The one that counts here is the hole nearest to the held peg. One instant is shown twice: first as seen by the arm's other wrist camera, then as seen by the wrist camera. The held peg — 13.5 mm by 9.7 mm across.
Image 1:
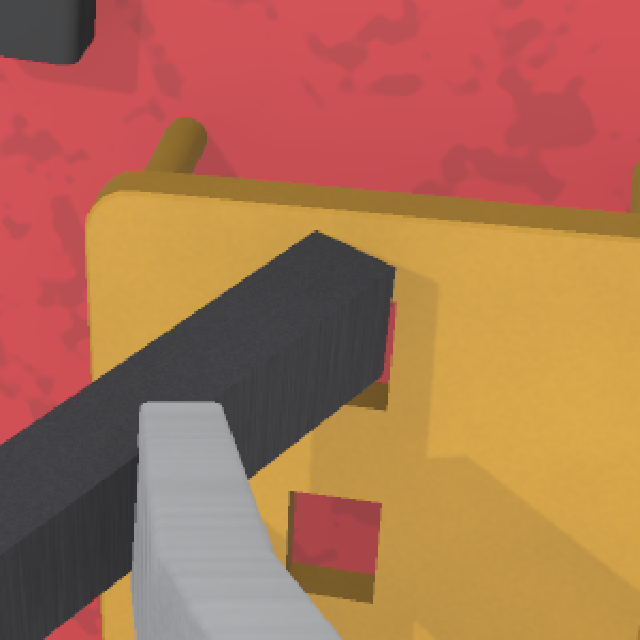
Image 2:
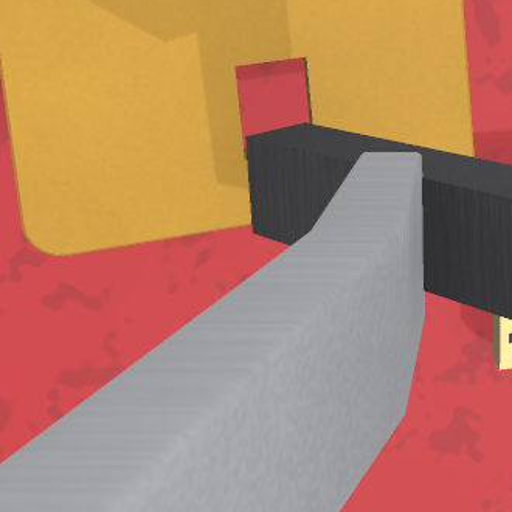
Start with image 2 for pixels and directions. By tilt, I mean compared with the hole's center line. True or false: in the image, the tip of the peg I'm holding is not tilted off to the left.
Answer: False
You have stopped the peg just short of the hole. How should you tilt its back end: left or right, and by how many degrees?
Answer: Left, 29°
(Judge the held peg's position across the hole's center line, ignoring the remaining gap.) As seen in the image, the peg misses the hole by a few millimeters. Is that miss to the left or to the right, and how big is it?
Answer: To the left, 2.6 mm
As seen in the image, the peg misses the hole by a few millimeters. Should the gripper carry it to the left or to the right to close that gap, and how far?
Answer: To the right, 2.6 mm
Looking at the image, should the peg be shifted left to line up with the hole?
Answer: No
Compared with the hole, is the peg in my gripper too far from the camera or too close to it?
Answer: It's too far from the camera.
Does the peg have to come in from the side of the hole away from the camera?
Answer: Yes
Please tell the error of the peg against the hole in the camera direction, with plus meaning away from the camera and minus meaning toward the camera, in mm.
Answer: +8.4 mm
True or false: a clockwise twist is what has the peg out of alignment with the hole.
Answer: True
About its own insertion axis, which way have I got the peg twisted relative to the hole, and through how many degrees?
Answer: Clockwise, through 3 degrees.
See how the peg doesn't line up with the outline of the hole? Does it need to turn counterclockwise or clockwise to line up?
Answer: counterclockwise
